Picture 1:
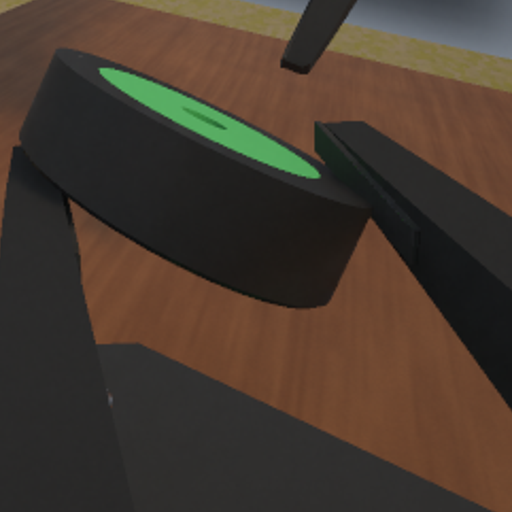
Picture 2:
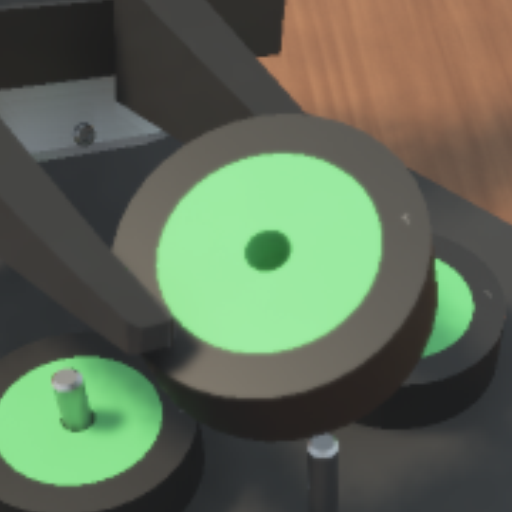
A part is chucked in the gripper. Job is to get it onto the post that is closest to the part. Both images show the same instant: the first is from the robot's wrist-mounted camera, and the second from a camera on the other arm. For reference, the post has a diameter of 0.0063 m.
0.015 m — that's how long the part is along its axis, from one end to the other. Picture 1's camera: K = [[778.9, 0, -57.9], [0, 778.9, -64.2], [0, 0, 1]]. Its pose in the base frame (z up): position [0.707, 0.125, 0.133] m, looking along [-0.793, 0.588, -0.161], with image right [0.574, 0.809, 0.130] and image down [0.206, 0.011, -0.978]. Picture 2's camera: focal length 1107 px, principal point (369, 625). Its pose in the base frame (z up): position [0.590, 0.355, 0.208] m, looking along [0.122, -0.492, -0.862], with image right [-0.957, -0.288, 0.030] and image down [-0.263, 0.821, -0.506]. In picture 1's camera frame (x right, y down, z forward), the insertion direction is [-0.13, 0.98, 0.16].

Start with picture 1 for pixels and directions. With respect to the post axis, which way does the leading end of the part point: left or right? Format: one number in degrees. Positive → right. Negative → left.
-13
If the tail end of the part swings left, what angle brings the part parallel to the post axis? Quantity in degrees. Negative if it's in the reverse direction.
13
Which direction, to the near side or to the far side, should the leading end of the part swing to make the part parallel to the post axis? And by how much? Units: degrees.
far side, 11°
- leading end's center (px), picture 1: (163, 207)
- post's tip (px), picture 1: (94, 389)
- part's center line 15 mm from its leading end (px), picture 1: (203, 120)
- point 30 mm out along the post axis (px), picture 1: (124, 225)
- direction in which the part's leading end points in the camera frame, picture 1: [-0.40, 0.92, 0.05]
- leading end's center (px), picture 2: (287, 306)
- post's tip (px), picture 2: (322, 442)
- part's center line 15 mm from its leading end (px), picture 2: (268, 252)
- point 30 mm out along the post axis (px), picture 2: (321, 328)
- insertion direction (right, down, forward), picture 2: [-0.03, 0.51, 0.86]
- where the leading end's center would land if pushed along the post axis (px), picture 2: (294, 443)
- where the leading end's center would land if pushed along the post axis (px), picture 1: (125, 406)
